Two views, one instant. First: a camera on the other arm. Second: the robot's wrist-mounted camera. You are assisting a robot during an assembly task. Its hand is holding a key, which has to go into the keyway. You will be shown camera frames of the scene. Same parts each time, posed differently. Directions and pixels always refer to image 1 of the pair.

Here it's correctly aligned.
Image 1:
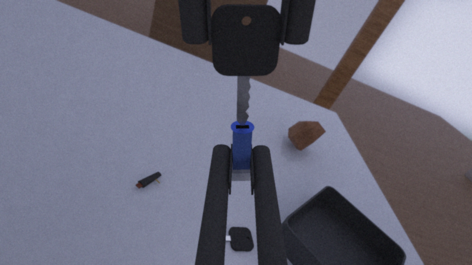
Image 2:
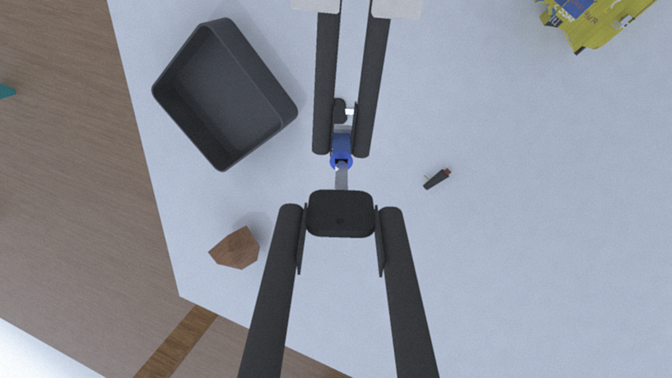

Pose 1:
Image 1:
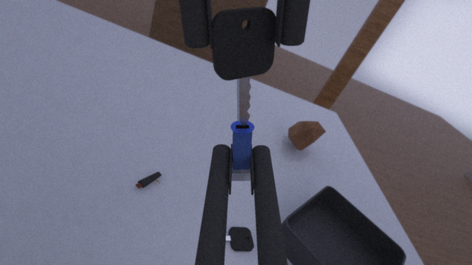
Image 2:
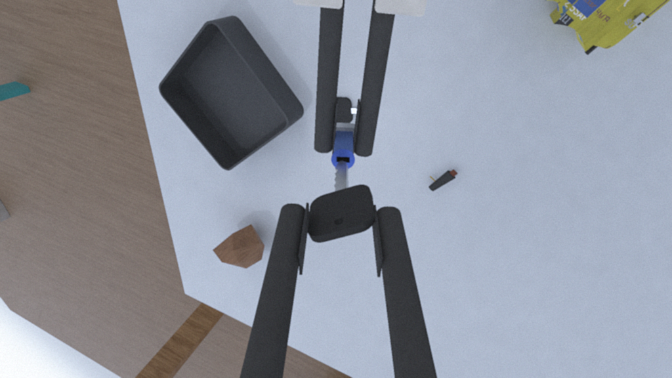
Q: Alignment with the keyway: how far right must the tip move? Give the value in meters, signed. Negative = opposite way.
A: -0.0006
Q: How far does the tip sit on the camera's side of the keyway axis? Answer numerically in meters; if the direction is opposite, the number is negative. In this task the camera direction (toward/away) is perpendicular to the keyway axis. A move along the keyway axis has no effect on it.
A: -0.0022
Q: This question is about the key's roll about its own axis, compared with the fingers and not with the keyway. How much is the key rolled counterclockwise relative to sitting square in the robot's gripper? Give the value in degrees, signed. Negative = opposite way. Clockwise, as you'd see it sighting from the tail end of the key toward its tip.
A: 21.4
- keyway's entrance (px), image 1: (242, 126)
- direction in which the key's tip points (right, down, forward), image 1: [0.01, 0.80, 0.60]

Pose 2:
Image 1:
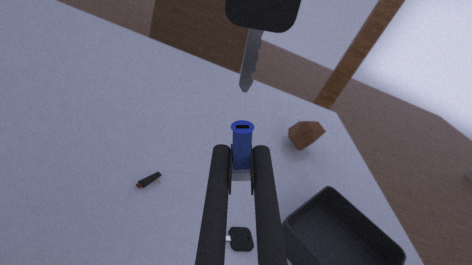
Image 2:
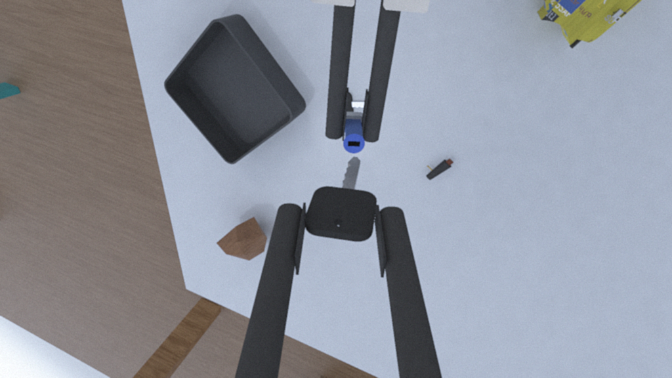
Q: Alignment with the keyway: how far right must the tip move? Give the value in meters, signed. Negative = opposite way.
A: -0.0003
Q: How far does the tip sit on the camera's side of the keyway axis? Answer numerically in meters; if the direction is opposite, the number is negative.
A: 0.0023
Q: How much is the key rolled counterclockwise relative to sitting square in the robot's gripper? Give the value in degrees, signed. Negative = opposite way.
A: 0.4
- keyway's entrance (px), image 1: (242, 126)
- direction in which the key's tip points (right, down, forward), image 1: [-0.17, 0.84, 0.52]

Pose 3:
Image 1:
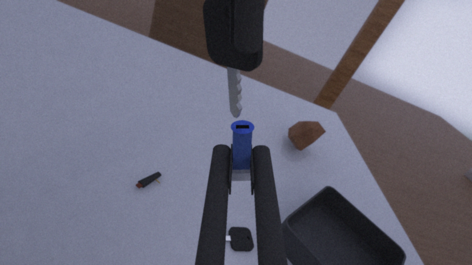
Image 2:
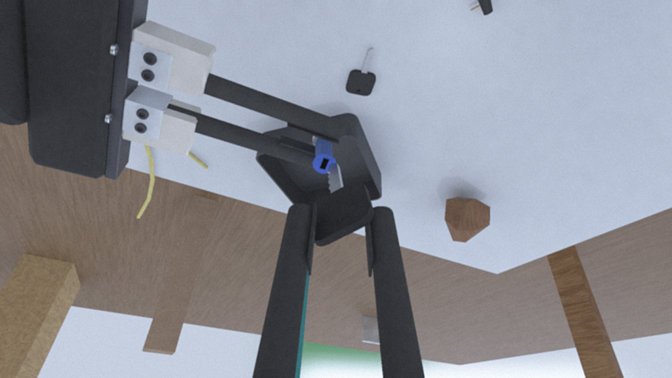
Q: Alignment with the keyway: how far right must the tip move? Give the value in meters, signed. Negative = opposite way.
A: 0.0031
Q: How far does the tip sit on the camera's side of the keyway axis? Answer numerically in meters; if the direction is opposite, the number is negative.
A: -0.0031
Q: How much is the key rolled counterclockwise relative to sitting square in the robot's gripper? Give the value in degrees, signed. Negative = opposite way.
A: 31.6
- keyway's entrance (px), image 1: (242, 126)
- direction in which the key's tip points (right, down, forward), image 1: [0.05, 0.80, 0.60]

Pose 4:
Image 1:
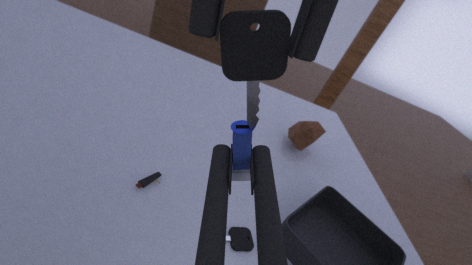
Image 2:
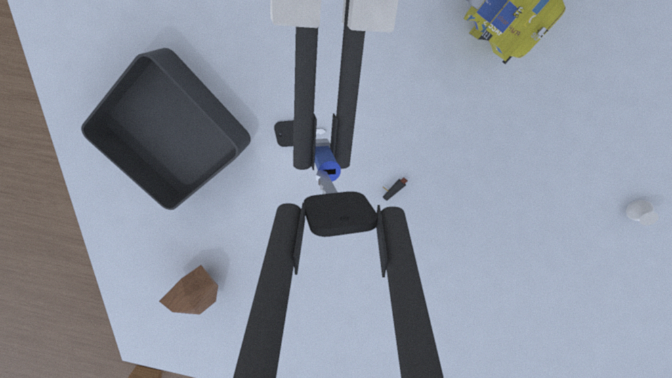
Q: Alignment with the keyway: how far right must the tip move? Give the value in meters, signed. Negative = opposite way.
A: -0.0053
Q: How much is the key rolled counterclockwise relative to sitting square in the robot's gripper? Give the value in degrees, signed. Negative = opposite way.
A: 1.1
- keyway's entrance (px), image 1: (242, 126)
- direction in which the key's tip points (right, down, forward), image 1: [0.03, 0.78, 0.63]
